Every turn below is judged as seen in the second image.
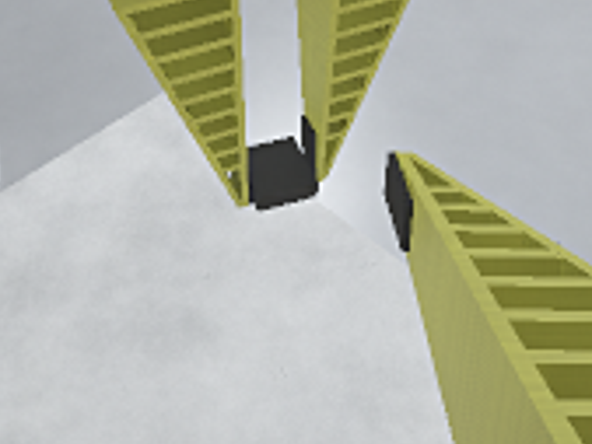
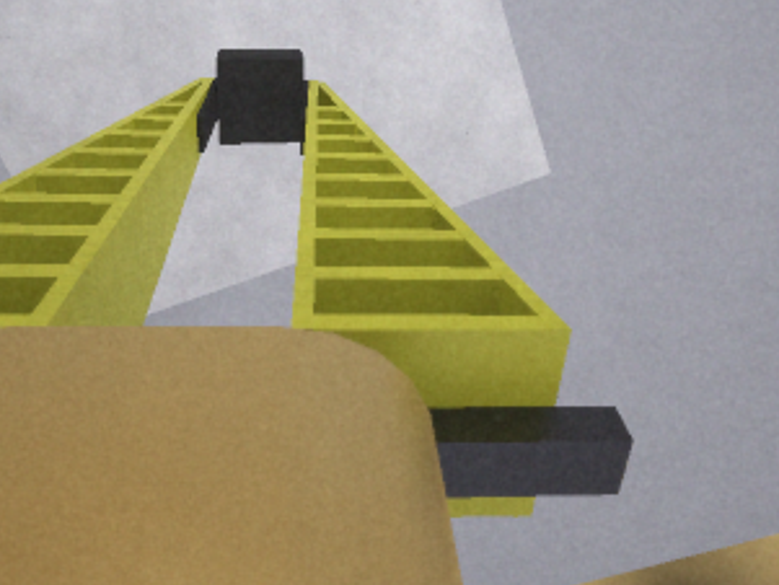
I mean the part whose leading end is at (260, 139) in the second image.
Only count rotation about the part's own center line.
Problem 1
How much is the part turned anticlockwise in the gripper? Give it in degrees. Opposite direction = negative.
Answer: +6
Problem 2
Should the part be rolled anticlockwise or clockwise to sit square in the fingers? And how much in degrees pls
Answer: 6° clockwise
